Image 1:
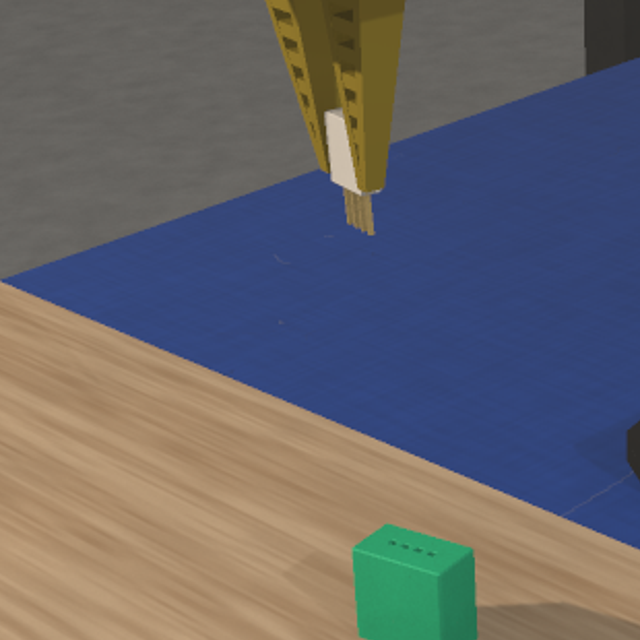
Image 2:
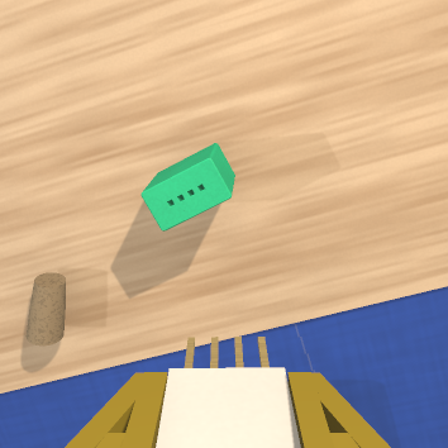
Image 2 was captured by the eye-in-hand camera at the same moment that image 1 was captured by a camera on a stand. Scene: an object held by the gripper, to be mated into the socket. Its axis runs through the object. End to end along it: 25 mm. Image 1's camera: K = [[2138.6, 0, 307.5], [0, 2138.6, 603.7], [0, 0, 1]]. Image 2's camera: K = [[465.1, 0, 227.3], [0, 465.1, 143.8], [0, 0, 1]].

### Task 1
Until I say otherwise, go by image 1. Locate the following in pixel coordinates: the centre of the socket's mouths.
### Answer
(412, 547)
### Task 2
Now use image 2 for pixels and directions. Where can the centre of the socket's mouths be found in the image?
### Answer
(185, 195)
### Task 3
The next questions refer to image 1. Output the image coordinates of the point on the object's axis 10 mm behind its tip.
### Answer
(355, 183)
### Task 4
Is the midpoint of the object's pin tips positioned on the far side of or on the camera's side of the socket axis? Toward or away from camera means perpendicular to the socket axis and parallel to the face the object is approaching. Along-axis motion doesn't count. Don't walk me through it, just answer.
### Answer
Far side
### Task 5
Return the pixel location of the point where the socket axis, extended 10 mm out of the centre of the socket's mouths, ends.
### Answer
(410, 508)
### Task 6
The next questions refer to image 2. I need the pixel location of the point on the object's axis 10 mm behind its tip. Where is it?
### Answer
(227, 386)
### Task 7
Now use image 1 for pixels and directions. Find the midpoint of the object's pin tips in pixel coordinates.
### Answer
(360, 229)
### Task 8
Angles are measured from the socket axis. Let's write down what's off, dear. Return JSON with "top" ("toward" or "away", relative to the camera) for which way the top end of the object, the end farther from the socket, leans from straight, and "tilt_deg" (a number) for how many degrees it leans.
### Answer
{"top": "away", "tilt_deg": 4}
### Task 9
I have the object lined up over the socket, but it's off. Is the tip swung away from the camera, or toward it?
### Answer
Toward the camera.
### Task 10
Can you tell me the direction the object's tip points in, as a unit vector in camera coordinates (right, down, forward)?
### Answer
[0.12, 0.89, 0.44]
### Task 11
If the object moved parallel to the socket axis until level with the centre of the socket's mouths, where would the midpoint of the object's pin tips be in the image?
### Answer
(380, 517)
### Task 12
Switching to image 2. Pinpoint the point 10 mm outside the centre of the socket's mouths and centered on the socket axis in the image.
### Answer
(180, 206)
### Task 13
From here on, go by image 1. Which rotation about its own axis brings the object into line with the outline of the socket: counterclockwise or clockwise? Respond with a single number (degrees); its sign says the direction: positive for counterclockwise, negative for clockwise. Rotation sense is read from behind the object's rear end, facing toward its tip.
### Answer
28
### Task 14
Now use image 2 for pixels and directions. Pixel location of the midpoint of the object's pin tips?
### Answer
(226, 340)
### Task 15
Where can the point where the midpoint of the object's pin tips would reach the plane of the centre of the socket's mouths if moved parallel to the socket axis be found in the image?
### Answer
(241, 196)
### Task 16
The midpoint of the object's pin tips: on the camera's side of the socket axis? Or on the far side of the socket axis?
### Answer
Camera's side
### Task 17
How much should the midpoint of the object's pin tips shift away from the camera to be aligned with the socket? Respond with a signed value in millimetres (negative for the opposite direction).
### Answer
5
